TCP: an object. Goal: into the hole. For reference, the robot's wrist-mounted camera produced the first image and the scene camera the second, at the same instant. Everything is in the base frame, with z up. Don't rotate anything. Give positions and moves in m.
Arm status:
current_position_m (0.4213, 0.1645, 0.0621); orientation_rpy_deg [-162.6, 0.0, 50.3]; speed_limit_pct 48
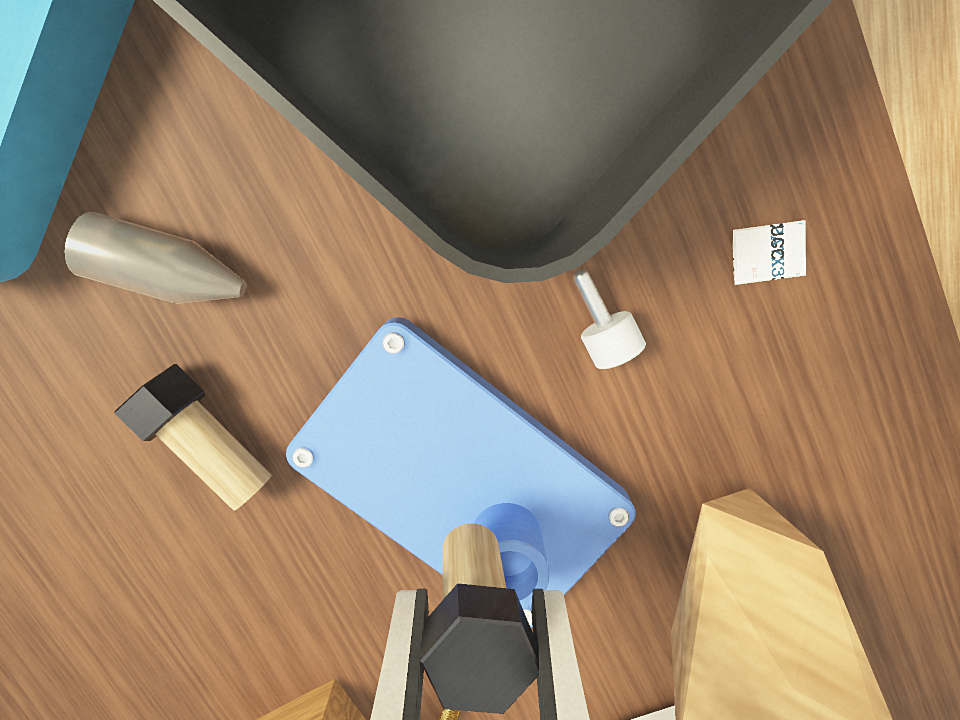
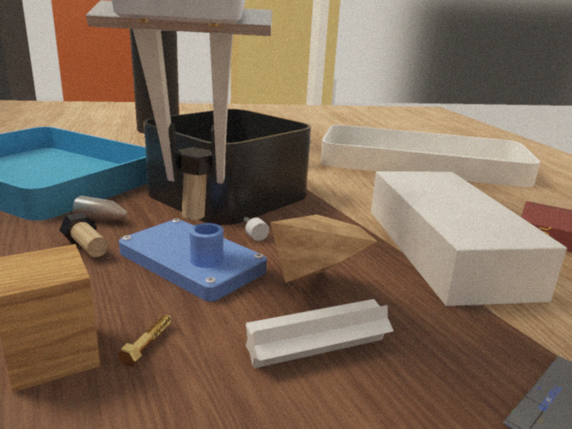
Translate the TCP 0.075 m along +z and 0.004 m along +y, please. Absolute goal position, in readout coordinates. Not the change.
(0.4213, 0.1685, 0.1371)

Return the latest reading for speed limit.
48%

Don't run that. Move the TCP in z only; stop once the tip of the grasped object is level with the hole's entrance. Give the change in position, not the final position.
(0.0000, 0.0000, -0.0049)
